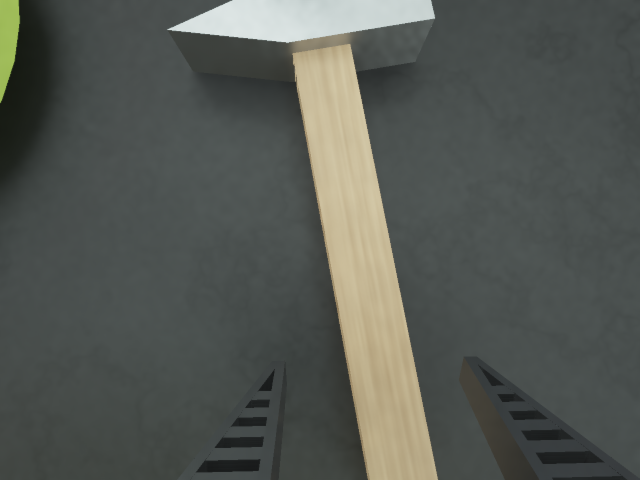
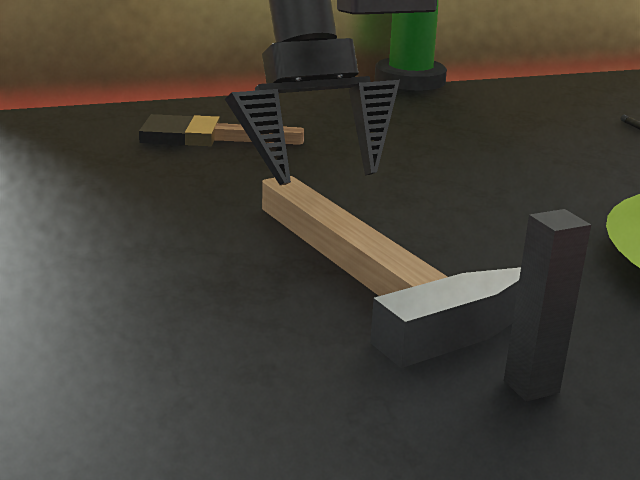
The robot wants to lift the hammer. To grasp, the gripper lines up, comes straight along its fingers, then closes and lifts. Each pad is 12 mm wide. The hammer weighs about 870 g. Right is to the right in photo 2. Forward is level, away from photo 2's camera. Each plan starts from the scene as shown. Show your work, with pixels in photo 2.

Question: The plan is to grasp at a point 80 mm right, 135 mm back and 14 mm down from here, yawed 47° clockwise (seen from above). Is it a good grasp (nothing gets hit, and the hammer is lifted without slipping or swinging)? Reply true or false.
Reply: Open fingertips: (408, 270) and (510, 294)
Their height above the table: 33 mm
Way in: clear.
The fingers overlap it by 2 mm from their tips.
They meet a corner or a slope.
That's too steep for friction to hold.
Answer: false

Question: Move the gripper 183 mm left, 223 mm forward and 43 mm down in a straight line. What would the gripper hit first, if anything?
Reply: Path of the gripper's tip: (328, 178) to (142, 130)
Height above the table: 47 mm to 4 mm
After 229 mm, a finger hits the paintbrush at (211, 133).
Answer: The paintbrush
